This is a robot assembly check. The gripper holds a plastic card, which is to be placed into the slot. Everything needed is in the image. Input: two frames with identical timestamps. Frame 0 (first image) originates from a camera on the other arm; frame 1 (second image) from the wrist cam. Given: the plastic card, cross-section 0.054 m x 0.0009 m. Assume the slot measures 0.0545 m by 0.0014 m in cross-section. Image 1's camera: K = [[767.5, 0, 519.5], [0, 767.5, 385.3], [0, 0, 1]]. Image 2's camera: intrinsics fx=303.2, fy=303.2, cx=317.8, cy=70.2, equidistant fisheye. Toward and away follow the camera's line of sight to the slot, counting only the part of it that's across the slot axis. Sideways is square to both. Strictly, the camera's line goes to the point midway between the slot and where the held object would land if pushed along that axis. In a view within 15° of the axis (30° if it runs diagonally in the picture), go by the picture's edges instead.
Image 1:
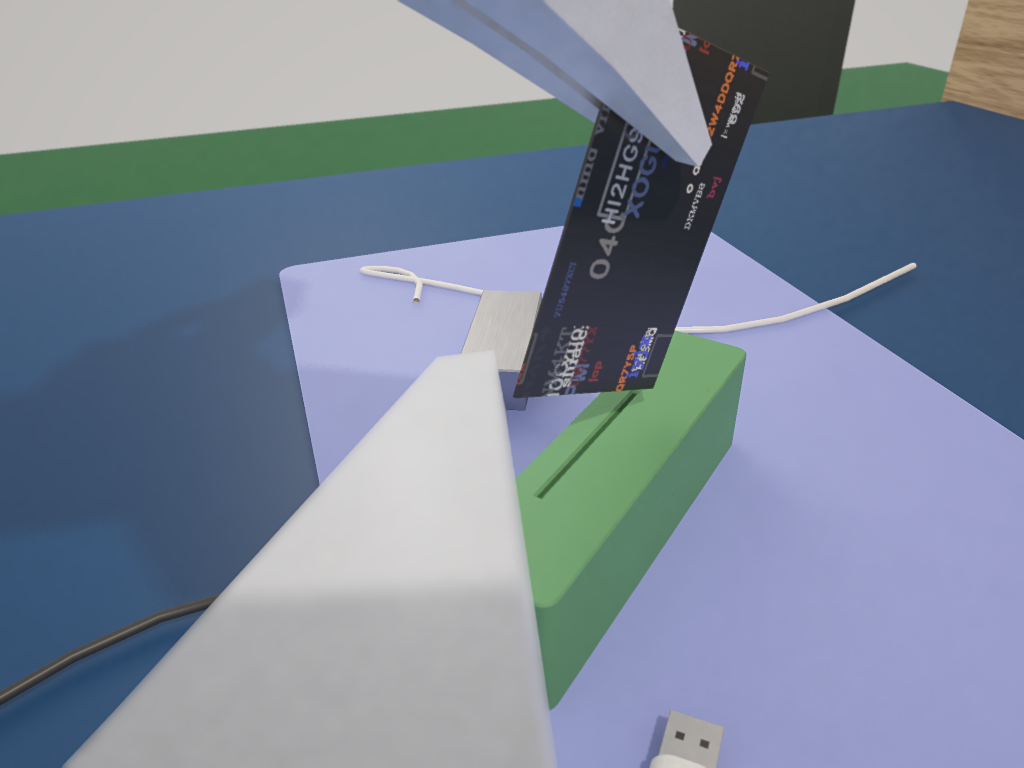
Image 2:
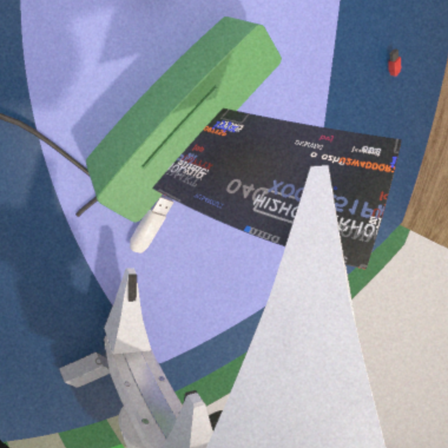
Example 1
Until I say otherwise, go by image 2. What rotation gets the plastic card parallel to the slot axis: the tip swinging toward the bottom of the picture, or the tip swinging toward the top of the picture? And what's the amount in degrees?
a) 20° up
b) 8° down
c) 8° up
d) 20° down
a
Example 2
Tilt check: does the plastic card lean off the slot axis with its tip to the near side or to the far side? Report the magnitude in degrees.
7° to the near side
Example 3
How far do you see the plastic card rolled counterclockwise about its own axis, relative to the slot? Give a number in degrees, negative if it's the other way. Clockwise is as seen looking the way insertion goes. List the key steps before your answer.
Across its tip, its midline runs from (154, 185) to (221, 110)
Matched to the slot, that would run from (163, 195) to (215, 99)
So it's rolled about 17° clockwise
=> -17
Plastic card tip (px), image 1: (589, 392)
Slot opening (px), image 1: (591, 438)
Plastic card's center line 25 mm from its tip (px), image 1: (620, 301)
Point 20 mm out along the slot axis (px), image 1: (594, 376)
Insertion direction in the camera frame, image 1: [0.02, 0.84, 0.54]
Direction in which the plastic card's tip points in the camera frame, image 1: [-0.27, 0.90, 0.33]
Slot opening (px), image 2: (178, 127)
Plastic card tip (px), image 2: (189, 144)
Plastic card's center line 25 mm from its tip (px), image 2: (234, 159)
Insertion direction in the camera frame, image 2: [-0.74, -0.26, 0.63]
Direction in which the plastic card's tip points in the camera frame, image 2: [-0.93, -0.10, 0.36]
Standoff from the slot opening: 16.1 mm
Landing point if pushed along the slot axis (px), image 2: (175, 130)
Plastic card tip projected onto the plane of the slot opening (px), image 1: (587, 442)
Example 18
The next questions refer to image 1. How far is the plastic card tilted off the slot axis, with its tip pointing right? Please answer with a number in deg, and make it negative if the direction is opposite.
-16
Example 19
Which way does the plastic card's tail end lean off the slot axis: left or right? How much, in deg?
16° right
